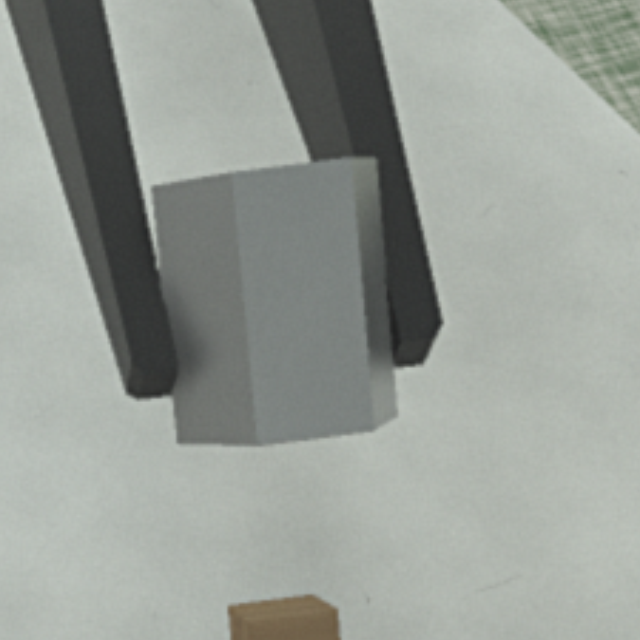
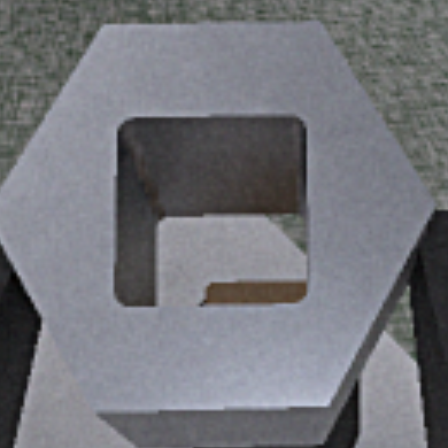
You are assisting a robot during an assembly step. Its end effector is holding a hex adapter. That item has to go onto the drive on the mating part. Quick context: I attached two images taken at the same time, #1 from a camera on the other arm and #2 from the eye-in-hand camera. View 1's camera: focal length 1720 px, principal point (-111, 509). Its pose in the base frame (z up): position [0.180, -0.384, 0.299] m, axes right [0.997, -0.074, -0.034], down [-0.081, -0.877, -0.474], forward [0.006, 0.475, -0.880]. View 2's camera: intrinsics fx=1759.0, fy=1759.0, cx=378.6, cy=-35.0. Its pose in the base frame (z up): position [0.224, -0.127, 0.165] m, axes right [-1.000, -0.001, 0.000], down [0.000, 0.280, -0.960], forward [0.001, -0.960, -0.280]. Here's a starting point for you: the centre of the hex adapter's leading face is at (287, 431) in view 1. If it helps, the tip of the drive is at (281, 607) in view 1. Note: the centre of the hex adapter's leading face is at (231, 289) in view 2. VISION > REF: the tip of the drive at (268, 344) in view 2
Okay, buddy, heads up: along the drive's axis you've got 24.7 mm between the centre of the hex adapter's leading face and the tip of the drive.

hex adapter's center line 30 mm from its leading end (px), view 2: (215, 223)
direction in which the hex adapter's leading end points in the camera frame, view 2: [-0.04, 0.33, 0.94]
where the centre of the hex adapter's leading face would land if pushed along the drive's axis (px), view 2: (240, 328)
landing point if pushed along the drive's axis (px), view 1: (304, 607)
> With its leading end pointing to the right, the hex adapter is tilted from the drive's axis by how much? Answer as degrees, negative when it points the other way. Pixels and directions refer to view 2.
0
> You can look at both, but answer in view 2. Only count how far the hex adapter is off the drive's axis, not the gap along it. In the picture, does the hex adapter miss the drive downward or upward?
It misses upward in the picture.
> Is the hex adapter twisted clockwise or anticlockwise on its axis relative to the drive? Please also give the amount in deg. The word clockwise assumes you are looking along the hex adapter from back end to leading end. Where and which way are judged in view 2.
0 deg
